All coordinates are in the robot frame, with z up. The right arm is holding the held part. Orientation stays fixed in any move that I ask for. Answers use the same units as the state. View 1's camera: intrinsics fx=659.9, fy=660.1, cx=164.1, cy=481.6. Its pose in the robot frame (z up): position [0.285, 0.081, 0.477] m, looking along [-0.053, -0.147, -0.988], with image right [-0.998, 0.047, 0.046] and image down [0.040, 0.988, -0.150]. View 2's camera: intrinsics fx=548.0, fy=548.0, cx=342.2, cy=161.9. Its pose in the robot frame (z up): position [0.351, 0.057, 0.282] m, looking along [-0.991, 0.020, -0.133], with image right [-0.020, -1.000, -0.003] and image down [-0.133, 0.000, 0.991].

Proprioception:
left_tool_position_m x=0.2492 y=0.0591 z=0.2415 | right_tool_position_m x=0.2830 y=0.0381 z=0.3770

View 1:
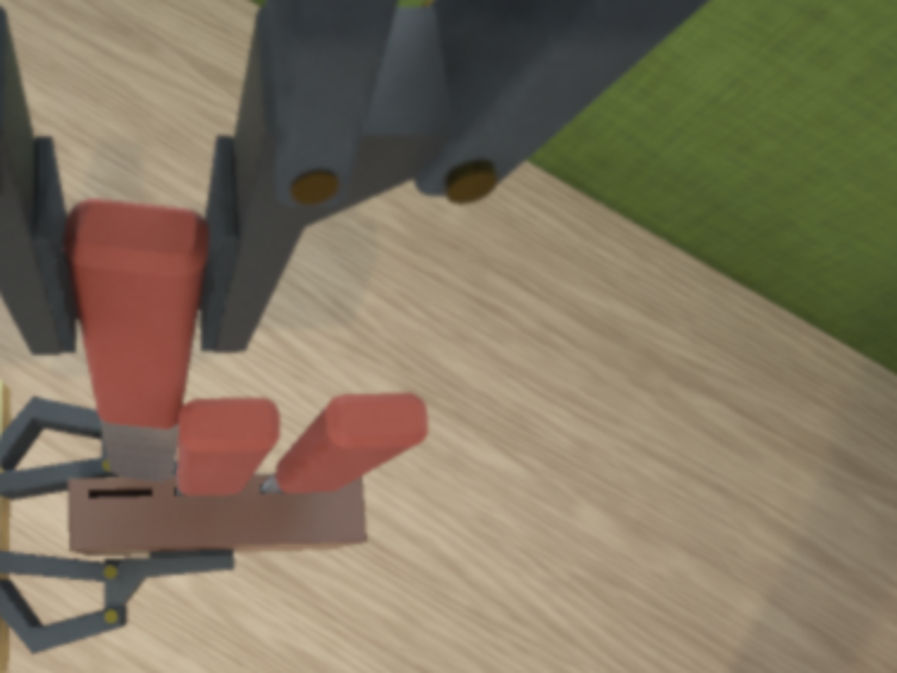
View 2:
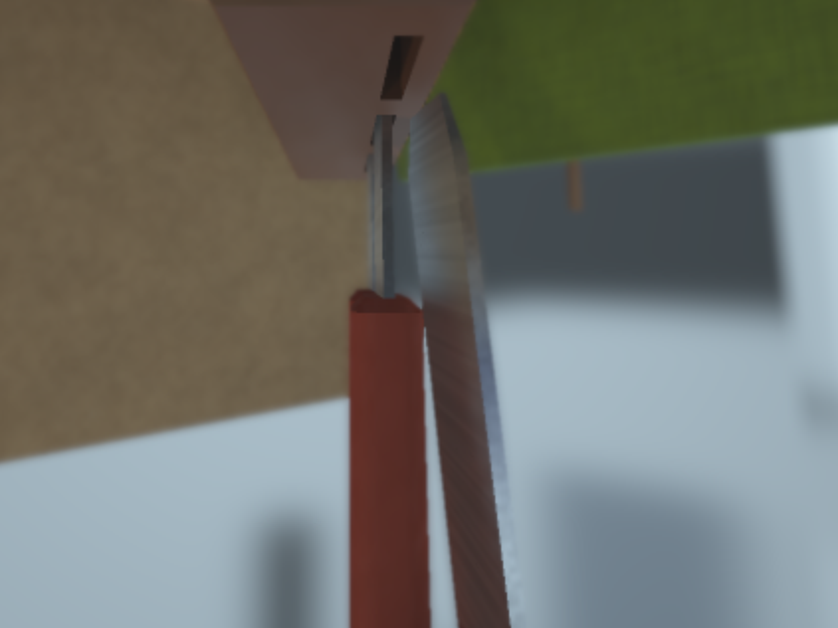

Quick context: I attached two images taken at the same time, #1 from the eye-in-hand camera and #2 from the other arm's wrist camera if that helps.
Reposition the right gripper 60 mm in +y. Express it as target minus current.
x=0.0000 y=0.0600 z=0.0000

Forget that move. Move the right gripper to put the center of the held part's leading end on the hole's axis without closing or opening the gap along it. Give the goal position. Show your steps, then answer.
Now at x=0.2830 y=0.0381 z=0.3770
Move by x=0.0072 y=0.0041 z=-0.0004
x: 0.2830 + 0.0072 = 0.2902
y: 0.0381 + 0.0041 = 0.0422
z: 0.3770 - 0.0004 = 0.3766
Final answer: x=0.2902 y=0.0422 z=0.3766
